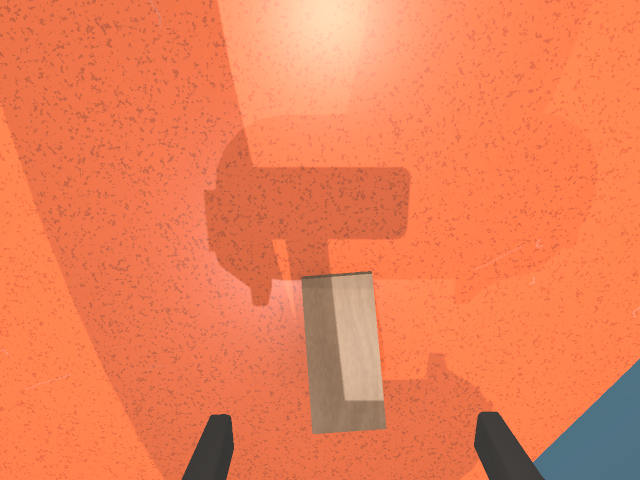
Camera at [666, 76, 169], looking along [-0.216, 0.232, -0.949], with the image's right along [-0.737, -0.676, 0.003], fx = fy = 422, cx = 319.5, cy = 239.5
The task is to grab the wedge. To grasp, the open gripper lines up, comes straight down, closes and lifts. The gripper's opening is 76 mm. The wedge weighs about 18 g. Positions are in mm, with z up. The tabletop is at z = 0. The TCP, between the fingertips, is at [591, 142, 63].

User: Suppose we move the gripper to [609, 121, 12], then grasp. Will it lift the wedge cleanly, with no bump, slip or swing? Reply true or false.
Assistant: false
